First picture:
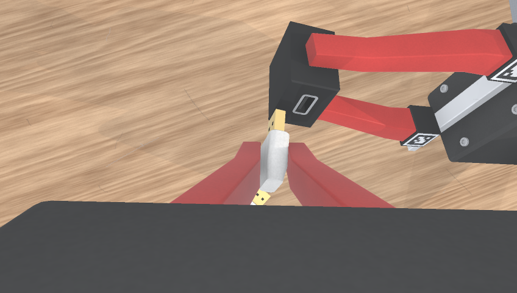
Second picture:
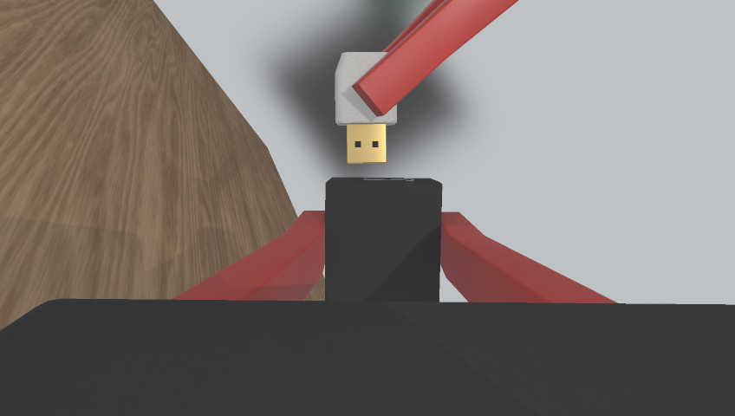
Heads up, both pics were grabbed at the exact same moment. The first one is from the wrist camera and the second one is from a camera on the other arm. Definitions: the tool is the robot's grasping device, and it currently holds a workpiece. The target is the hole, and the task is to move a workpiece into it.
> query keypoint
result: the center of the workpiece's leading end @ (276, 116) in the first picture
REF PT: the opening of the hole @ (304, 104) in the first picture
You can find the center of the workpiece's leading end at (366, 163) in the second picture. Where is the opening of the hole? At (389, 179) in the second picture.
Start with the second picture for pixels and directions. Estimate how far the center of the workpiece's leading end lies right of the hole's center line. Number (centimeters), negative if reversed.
-0.67
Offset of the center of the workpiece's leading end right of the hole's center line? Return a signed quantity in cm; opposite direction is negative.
-0.67
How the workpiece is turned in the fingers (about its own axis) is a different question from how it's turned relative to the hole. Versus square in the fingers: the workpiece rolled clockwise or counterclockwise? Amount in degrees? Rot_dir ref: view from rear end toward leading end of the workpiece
Clockwise, 14°
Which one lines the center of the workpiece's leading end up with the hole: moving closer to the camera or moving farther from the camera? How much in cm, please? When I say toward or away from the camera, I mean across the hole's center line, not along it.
Closer, 1.07 cm
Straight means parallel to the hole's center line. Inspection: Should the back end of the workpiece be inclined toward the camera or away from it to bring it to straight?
The back end should be inclined 4° toward the camera.
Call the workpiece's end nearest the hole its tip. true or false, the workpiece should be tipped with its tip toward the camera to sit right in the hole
false
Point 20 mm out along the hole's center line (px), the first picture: (306, 144)
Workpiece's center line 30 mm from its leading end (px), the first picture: (271, 178)
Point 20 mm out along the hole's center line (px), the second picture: (390, 109)
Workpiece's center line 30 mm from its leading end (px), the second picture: (365, 65)
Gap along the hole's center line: 0.44 cm
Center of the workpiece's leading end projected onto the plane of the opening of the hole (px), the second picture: (366, 177)
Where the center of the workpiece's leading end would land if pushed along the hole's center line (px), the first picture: (276, 108)
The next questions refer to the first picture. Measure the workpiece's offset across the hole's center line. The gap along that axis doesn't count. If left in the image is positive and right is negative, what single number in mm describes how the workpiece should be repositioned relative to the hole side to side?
-12.5 mm
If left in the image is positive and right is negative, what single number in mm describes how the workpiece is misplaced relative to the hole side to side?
+12.5 mm
